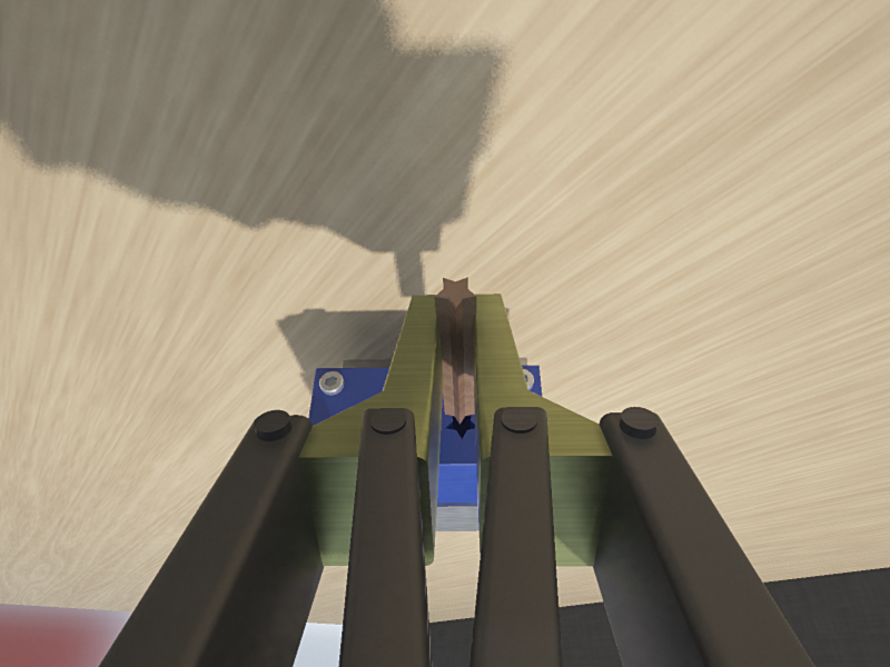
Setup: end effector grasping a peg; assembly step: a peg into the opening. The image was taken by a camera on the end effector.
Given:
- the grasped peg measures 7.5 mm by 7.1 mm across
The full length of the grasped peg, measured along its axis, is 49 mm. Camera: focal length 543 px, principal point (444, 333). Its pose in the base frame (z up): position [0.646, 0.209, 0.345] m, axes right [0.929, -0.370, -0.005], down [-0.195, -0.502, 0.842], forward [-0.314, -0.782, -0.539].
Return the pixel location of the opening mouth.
(461, 423)

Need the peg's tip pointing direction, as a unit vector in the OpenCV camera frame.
[0.04, 0.55, 0.83]

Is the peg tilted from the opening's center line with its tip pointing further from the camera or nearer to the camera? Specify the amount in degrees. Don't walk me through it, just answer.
1 degree nearer

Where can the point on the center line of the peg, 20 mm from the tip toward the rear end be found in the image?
(458, 370)

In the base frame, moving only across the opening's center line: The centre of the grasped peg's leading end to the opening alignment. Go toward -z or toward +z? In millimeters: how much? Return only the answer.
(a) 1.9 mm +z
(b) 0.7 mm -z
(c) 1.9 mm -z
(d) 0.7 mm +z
b

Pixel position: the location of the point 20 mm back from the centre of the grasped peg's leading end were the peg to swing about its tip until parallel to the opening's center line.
(458, 372)

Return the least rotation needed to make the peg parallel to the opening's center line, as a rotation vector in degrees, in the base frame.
[1, 0, 0]

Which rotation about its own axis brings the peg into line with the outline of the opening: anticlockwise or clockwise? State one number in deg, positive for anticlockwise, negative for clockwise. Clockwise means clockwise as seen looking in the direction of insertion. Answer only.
0

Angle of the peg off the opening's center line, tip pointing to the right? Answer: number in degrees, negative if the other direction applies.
0

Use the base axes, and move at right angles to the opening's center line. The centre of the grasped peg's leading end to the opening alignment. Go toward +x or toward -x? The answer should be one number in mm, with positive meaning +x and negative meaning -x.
0.3

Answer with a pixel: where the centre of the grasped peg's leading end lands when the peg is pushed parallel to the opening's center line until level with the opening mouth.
(460, 425)

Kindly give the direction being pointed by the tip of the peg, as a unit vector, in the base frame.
[-0.33, -0.94, 0.02]

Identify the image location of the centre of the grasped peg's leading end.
(459, 410)

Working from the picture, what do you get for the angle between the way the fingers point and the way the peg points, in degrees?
64

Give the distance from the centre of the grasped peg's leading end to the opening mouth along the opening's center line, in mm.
9.7

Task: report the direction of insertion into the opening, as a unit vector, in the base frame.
[-0.33, -0.94, 0.00]
